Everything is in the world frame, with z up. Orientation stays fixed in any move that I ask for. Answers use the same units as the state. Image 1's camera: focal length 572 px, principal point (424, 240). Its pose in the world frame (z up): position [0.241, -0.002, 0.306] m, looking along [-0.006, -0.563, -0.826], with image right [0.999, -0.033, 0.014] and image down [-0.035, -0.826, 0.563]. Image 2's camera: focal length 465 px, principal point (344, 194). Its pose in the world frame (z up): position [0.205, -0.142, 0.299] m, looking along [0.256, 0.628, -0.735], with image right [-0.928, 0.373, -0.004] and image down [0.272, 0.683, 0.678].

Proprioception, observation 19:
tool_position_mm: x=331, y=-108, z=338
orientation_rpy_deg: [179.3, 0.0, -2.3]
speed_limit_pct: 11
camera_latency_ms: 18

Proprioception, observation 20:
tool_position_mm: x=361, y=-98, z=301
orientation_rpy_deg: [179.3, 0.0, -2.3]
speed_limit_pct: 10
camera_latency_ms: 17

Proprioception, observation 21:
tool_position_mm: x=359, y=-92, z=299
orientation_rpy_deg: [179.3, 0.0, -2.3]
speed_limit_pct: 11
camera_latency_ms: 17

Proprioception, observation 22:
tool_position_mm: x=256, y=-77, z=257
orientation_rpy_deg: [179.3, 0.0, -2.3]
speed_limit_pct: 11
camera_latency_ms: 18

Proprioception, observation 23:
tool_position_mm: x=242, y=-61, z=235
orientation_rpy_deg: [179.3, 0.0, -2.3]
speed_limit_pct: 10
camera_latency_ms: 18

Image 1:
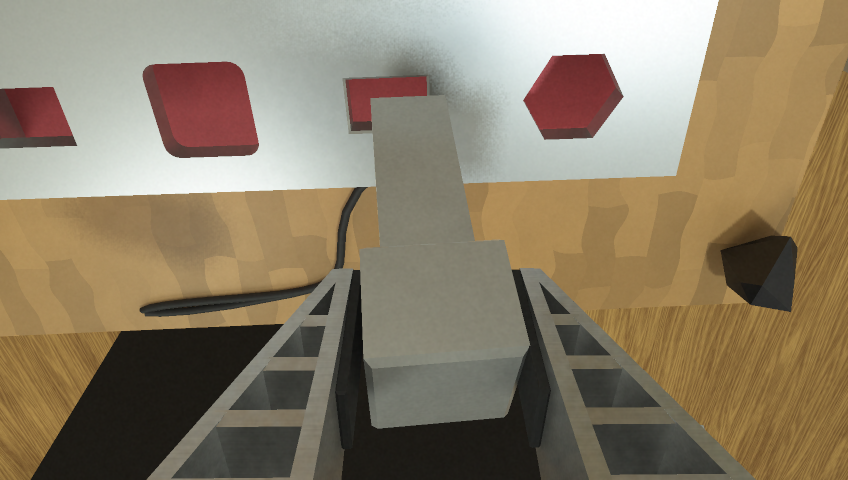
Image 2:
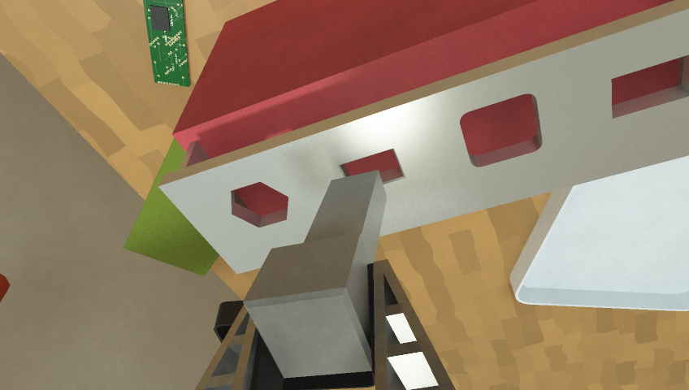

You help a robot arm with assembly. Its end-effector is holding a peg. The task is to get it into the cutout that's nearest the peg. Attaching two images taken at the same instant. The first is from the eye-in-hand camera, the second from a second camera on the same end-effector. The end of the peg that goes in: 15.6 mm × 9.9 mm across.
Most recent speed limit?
10%
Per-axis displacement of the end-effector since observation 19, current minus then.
x=-89, y=47, z=-103
